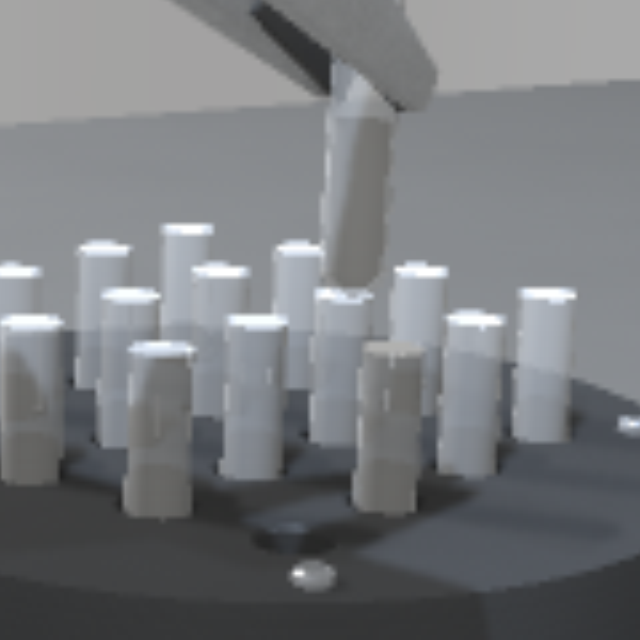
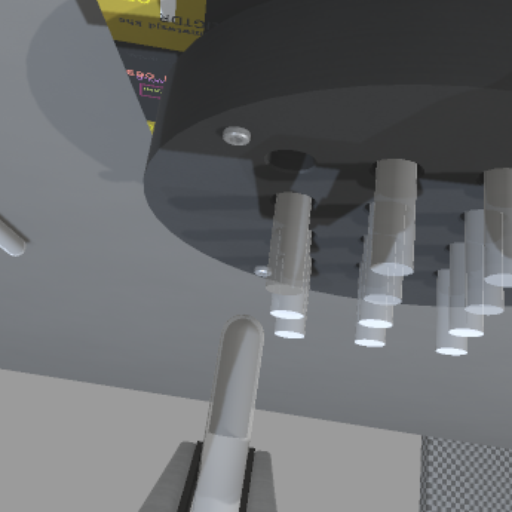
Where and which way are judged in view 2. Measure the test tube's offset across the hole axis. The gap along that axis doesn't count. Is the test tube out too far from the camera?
Yes

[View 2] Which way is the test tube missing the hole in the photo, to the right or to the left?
It's missing it to the left.

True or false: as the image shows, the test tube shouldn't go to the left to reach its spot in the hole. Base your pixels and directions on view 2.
True
